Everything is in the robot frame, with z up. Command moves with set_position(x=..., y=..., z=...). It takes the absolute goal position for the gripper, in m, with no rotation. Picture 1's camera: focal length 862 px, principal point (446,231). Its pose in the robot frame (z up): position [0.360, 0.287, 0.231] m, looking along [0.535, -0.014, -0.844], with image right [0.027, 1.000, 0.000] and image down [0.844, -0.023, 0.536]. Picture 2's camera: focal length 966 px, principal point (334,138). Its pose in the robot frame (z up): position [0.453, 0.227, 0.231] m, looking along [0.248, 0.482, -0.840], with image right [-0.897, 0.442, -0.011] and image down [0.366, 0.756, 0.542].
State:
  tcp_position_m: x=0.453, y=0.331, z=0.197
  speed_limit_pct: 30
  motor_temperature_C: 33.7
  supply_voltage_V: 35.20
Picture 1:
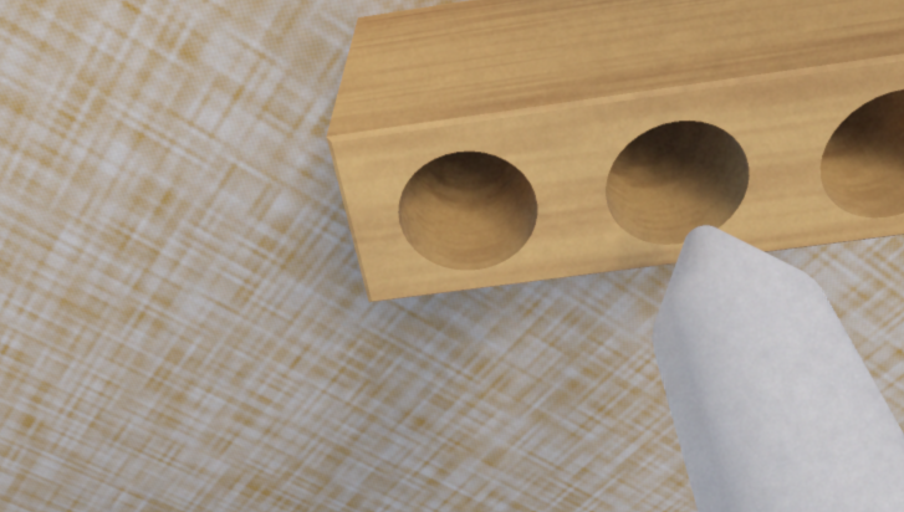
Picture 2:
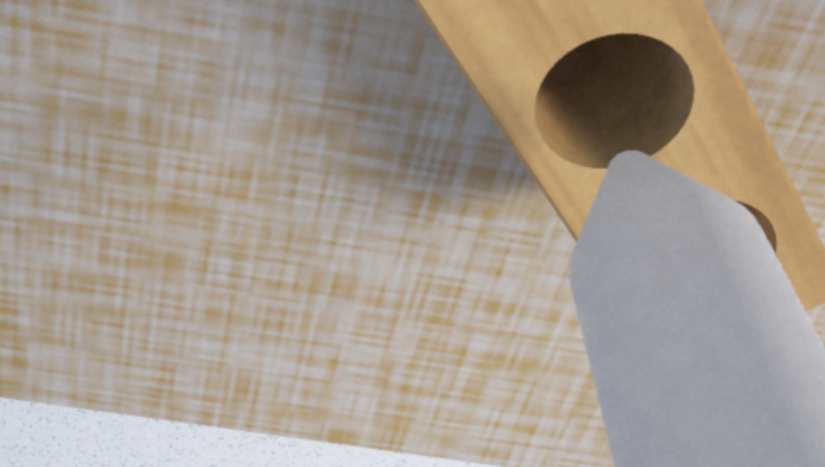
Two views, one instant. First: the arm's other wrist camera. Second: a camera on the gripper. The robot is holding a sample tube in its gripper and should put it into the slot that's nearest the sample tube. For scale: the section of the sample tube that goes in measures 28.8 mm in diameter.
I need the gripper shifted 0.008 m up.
set_position(x=0.453, y=0.331, z=0.205)
